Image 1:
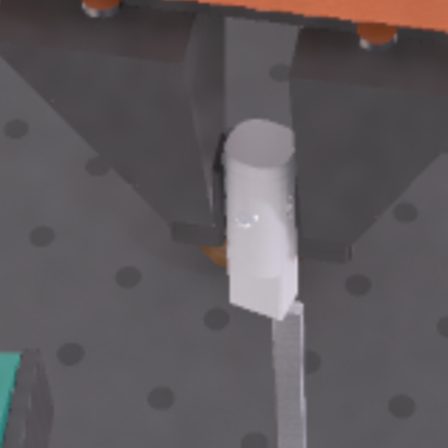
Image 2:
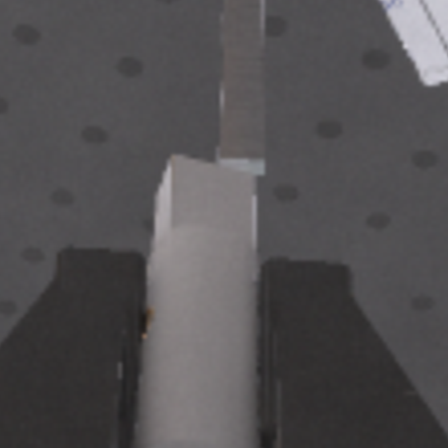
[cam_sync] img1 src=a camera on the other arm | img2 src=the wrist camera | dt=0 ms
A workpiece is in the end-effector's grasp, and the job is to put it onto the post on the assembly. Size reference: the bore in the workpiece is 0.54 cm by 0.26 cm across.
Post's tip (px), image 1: [287, 307]
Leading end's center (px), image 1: [263, 298]
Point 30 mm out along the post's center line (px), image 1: [283, 194]
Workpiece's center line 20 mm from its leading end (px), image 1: [262, 213]
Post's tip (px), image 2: [241, 166]
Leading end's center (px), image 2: [206, 184]
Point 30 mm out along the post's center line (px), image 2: [238, 433]
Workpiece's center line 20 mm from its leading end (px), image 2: [200, 337]
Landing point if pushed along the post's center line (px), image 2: [206, 167]
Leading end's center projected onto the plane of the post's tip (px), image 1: [264, 306]
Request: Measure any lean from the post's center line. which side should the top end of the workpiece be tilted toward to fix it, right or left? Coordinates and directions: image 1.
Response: left
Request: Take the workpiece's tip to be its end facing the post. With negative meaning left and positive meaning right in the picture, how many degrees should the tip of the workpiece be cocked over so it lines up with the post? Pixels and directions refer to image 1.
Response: 2°
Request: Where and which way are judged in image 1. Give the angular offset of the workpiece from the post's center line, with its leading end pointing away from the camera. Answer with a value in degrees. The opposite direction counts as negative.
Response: -7
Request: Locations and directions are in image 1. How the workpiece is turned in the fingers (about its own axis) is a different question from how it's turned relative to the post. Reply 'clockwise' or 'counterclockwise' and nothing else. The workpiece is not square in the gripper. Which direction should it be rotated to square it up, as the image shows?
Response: counterclockwise
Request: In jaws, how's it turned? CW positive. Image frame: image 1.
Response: +15°
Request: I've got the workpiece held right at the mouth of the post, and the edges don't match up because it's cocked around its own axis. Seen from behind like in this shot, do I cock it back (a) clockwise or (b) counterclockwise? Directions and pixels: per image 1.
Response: b
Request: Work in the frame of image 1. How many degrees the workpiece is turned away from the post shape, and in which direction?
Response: 15° clockwise
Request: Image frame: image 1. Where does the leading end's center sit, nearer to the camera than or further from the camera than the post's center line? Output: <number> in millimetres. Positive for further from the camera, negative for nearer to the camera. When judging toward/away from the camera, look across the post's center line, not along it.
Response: +0.3
